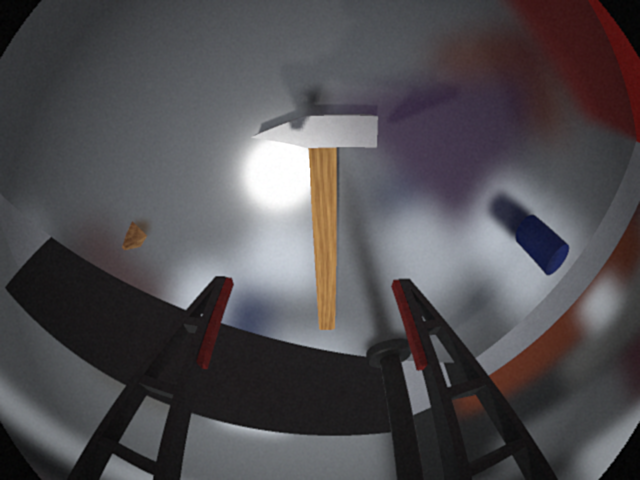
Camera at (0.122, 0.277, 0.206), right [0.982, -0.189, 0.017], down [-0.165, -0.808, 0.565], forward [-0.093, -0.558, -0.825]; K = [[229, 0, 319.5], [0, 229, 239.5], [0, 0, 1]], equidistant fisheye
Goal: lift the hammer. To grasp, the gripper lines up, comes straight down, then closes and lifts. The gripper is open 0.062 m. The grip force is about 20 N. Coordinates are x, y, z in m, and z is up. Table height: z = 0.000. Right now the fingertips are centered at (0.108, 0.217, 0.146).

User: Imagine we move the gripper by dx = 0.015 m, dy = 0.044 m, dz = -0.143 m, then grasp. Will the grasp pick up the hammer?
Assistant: No.

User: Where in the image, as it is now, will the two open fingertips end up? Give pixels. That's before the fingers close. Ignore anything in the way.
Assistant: (285, 119) and (357, 121)

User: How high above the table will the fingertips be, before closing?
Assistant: 0.002 m
